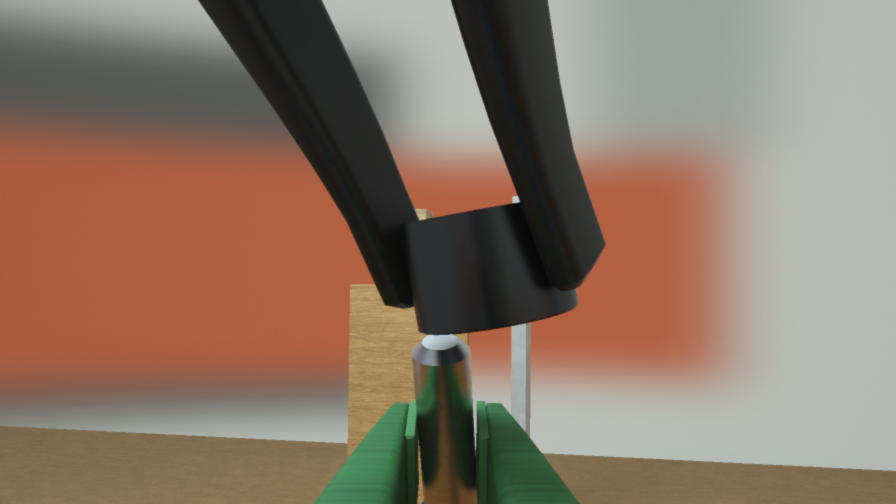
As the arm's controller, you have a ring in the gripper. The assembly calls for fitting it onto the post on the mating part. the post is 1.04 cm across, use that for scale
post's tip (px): (440,341)
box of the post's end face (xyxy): [422, 332, 458, 350]
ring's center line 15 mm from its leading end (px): (482,228)
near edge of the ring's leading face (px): (498,328)
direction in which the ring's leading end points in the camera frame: [0.18, 0.98, 0.02]
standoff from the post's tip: 0.71 cm
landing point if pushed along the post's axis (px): (499,355)
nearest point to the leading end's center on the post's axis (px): (437,304)

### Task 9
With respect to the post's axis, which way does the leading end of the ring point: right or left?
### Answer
right

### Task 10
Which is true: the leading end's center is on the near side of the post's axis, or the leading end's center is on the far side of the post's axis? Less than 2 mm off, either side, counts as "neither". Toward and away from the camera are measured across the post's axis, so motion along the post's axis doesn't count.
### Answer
near side

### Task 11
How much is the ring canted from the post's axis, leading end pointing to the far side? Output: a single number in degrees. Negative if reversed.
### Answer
-20

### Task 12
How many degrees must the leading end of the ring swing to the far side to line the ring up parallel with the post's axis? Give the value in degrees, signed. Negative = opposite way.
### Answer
20
